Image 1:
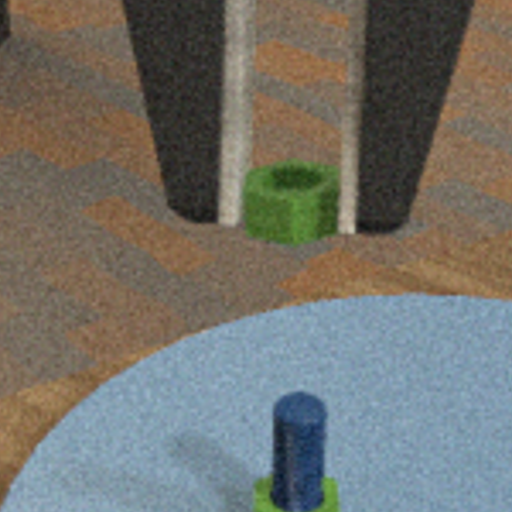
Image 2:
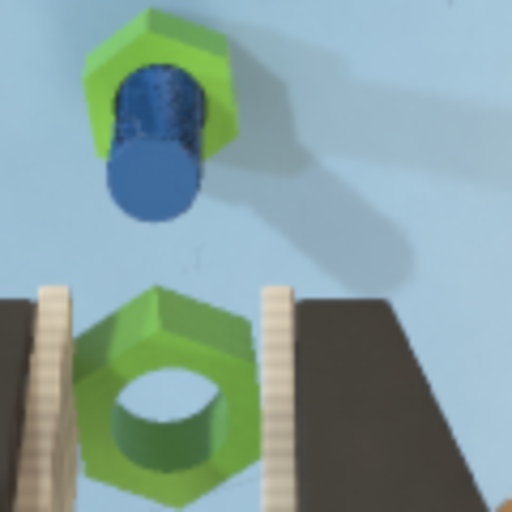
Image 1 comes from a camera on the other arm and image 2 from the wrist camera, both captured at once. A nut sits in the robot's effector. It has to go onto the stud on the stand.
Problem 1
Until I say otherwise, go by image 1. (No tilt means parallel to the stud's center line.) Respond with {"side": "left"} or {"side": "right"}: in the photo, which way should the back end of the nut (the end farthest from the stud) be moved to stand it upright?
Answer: {"side": "right"}
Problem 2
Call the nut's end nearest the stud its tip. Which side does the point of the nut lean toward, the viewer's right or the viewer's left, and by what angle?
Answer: The viewer's right, 4°
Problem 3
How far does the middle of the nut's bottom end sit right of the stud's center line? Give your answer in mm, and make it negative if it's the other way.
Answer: -1
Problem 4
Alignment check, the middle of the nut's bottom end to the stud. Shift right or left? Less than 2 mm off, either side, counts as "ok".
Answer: ok
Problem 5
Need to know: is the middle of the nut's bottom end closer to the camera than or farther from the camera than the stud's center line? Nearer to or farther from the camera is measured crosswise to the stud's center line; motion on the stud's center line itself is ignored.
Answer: farther
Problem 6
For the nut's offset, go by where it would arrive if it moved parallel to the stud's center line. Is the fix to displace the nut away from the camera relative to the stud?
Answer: No
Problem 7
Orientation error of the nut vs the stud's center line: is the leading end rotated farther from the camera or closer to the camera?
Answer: closer
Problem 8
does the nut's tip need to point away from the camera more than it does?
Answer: yes
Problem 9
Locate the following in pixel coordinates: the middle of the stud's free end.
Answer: (300, 406)
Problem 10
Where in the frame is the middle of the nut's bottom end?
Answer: (294, 225)
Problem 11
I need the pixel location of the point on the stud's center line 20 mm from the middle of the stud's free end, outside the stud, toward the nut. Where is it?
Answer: (305, 245)
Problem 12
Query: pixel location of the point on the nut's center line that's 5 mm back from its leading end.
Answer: (291, 179)
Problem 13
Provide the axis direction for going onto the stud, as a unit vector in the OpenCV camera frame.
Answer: [0.01, 0.80, 0.60]
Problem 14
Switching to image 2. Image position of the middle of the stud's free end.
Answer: (153, 181)
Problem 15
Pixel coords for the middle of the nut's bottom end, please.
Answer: (165, 371)
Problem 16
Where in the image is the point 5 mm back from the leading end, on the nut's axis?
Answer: (170, 420)
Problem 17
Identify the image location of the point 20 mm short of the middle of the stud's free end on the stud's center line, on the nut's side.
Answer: (139, 323)
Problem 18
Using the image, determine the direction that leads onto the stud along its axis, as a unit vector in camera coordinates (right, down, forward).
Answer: [0.00, -0.33, 0.94]
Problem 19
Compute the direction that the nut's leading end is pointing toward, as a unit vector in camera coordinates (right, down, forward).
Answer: [-0.08, -0.39, 0.92]
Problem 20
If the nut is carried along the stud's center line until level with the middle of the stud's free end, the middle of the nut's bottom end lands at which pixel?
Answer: (176, 217)
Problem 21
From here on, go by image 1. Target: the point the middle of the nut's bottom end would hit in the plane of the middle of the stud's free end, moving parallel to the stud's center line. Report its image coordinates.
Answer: (289, 392)
